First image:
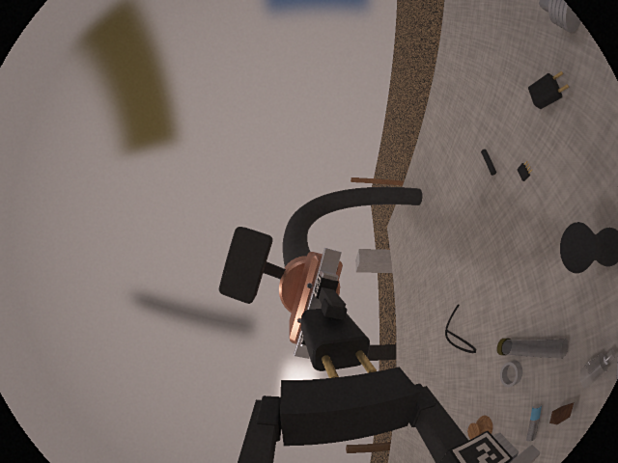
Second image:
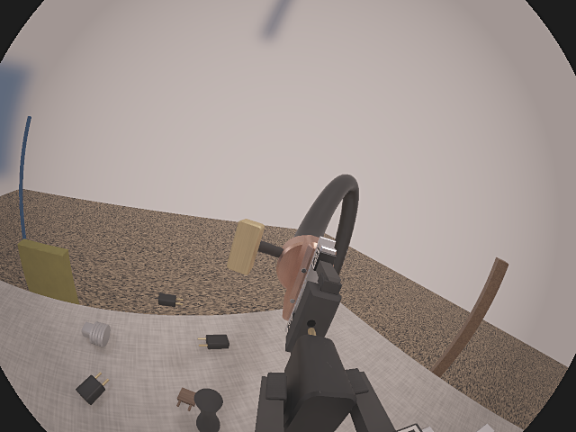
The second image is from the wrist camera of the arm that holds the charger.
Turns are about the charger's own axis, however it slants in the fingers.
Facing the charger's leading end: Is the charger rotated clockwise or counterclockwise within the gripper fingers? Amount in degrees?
15 deg counterclockwise
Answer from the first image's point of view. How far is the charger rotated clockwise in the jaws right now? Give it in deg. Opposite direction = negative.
-15
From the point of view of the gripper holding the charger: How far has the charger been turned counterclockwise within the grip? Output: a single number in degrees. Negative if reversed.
-15
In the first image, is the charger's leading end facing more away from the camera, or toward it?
toward
